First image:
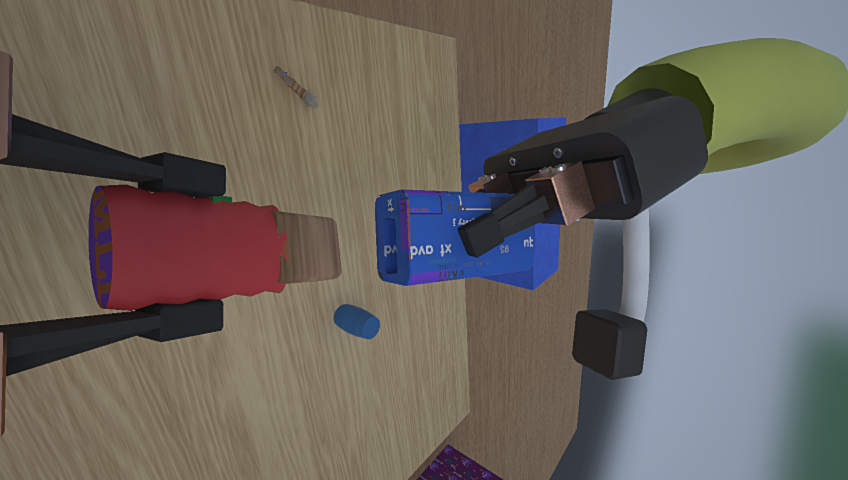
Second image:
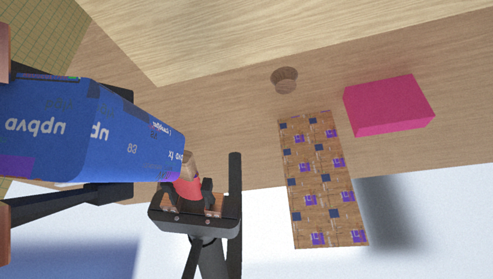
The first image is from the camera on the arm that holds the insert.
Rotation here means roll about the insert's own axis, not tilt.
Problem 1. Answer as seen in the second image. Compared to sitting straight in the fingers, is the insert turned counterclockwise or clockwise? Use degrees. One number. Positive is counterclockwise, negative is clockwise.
-9.1

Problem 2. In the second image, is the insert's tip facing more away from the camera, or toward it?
Toward
